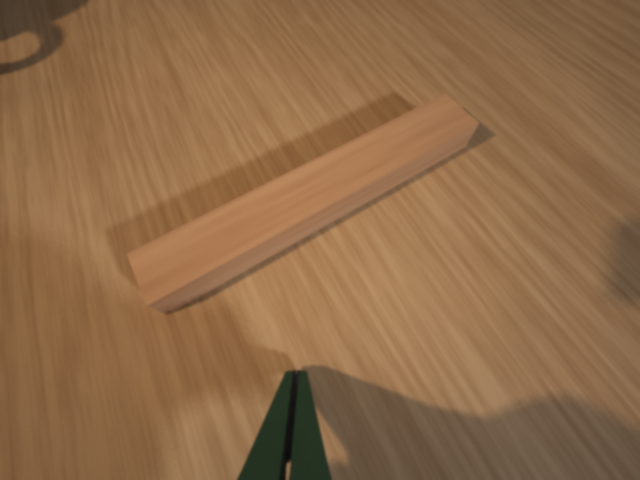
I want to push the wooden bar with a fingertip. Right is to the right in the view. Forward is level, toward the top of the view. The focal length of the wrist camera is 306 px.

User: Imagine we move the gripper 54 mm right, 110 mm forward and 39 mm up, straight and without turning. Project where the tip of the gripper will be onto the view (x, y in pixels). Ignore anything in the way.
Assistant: [433, 73]

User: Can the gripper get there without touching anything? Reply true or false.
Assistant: true

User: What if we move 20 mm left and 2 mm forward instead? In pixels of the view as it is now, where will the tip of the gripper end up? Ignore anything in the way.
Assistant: [243, 367]
